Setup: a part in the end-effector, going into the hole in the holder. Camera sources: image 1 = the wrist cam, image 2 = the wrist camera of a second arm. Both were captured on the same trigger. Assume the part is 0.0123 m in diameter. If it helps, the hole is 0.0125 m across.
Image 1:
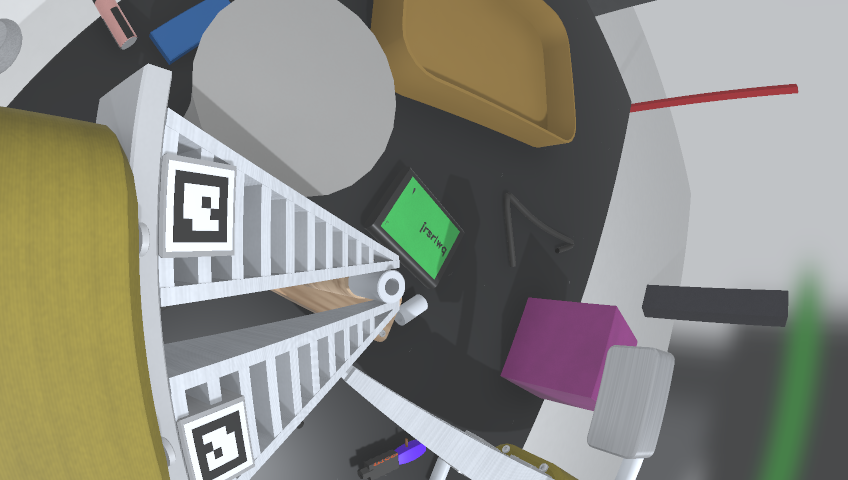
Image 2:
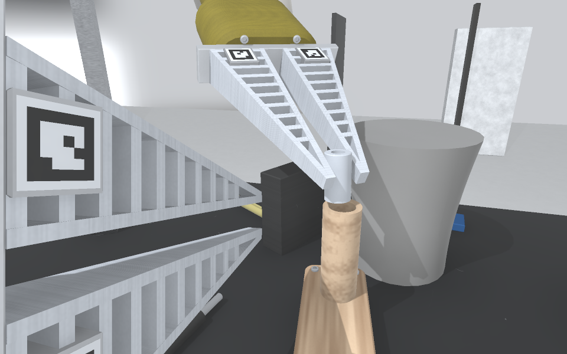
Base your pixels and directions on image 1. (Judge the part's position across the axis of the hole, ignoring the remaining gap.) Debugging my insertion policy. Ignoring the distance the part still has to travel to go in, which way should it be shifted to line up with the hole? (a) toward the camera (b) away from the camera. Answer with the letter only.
b
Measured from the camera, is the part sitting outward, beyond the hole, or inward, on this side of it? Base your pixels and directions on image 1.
Inward
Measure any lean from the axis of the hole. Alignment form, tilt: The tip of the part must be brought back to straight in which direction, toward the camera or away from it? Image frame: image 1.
The tip must be brought back 3° toward the camera.
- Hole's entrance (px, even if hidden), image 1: (362, 277)
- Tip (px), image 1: (361, 281)
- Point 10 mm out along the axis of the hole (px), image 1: (376, 279)
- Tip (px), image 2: (337, 198)
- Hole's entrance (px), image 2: (342, 205)
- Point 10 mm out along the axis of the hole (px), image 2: (343, 185)
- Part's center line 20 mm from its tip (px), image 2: (337, 156)
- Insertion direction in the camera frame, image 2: [0.01, 0.94, 0.35]
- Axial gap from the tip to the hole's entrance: 2.8 mm
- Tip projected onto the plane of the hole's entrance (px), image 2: (337, 204)
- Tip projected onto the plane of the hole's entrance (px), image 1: (357, 280)
